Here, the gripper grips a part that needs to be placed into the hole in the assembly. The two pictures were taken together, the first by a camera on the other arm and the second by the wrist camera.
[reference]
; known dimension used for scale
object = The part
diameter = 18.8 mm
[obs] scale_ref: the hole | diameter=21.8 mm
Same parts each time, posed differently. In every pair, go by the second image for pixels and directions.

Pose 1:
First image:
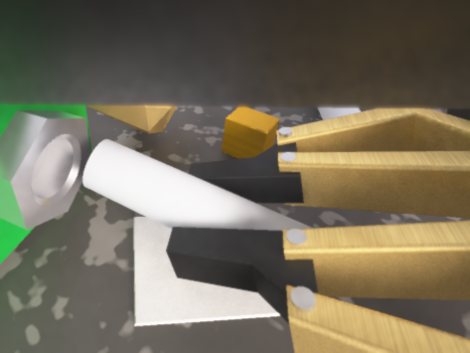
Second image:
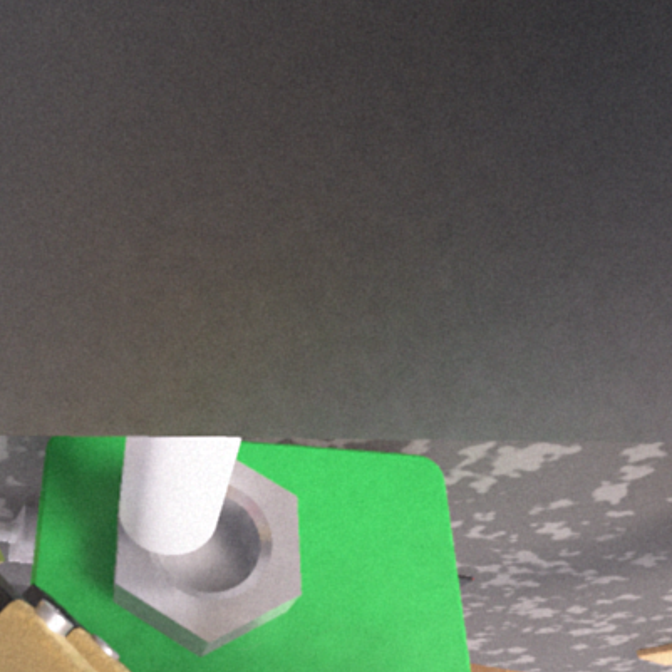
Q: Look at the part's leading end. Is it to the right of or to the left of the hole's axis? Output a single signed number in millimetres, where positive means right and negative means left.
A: -9.5

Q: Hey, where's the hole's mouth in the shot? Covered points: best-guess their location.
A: (210, 538)

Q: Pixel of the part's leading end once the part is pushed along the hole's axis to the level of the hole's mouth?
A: (163, 530)

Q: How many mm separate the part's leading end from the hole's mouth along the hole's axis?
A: 9.9 mm

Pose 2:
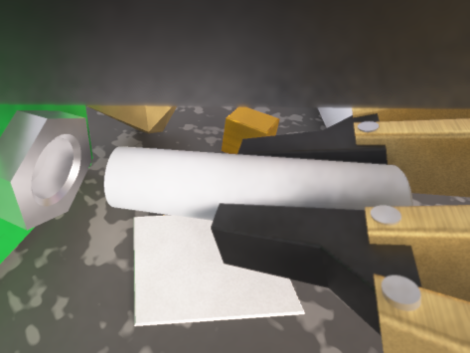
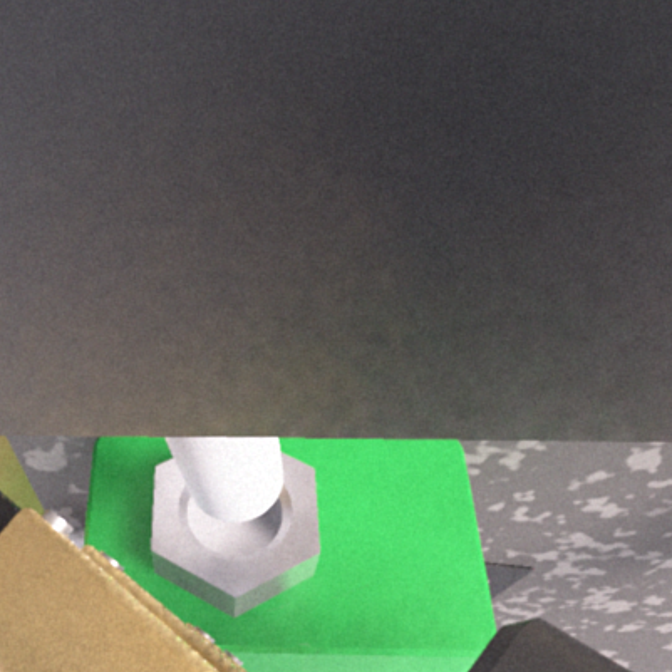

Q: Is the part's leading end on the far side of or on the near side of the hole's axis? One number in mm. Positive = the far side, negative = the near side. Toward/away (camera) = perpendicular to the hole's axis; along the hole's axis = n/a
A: -5.6

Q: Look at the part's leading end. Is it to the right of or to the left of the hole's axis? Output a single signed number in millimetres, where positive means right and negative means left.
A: -0.6

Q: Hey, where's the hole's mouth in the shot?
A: (235, 508)

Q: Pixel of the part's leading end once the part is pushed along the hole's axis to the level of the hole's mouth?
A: (230, 530)

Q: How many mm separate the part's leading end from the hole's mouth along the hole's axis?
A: 24.0 mm

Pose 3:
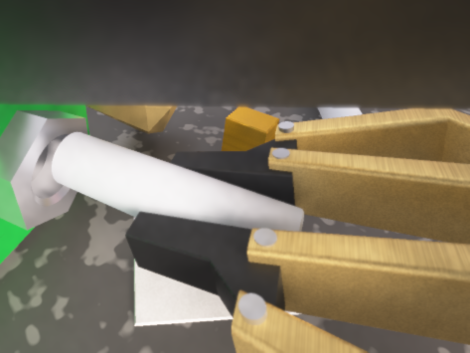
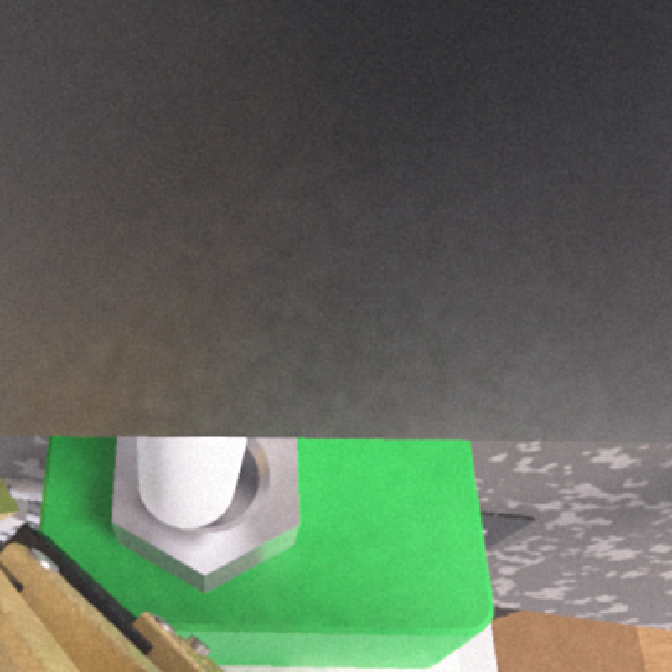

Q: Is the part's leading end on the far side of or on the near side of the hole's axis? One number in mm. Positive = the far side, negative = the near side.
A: -3.5

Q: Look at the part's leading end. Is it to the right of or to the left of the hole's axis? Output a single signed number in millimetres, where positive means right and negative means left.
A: -4.0

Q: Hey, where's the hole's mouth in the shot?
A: (206, 473)

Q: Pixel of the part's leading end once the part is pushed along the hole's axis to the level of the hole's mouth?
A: (186, 489)

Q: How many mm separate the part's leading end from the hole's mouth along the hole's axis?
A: 3.3 mm

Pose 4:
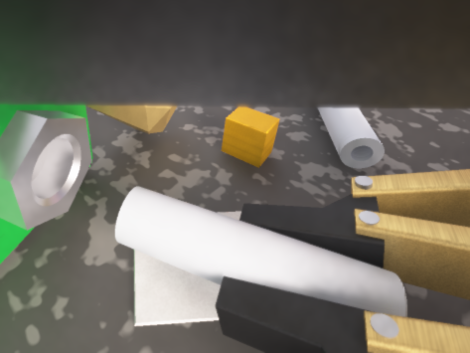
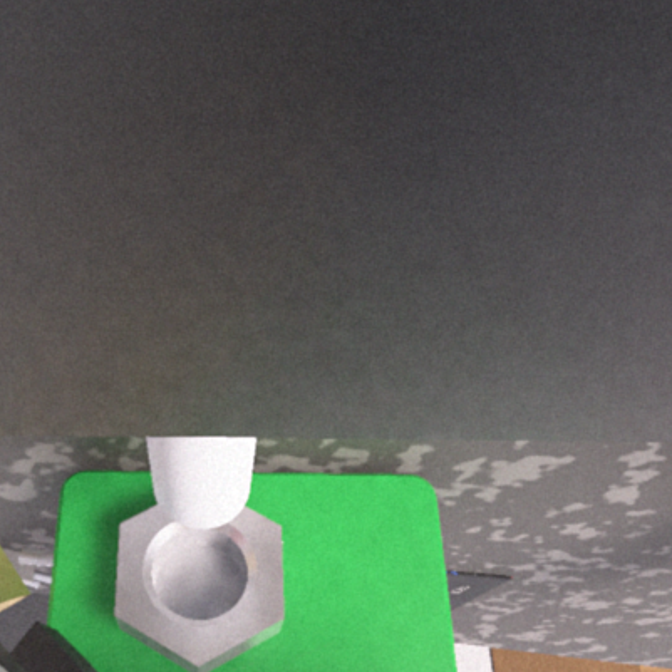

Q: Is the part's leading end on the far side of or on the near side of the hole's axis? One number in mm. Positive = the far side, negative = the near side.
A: 8.7

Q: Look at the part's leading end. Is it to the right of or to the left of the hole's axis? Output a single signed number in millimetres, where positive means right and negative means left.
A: 0.6

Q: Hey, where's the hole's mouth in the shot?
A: (199, 569)

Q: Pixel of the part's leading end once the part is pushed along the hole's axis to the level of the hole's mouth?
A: (202, 533)

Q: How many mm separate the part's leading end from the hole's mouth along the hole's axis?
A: 28.1 mm

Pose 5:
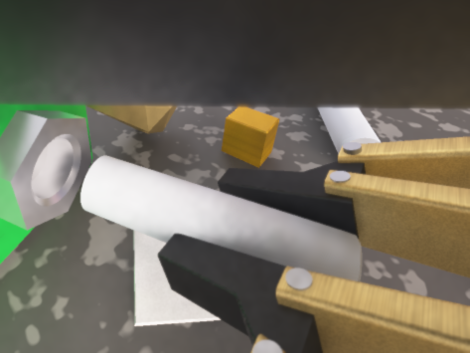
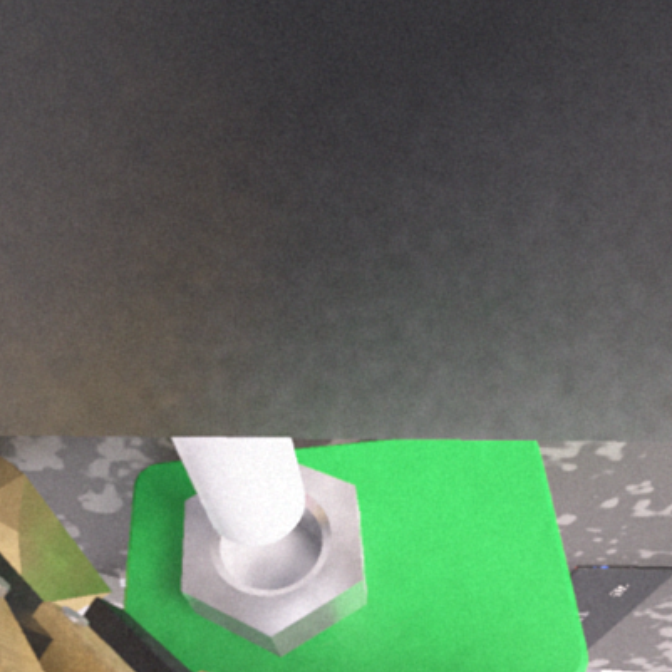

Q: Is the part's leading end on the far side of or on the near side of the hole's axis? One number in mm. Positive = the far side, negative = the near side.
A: -0.4

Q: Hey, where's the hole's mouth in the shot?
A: (269, 537)

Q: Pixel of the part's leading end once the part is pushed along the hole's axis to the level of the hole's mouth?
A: (269, 539)

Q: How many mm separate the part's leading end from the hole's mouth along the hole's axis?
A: 16.5 mm
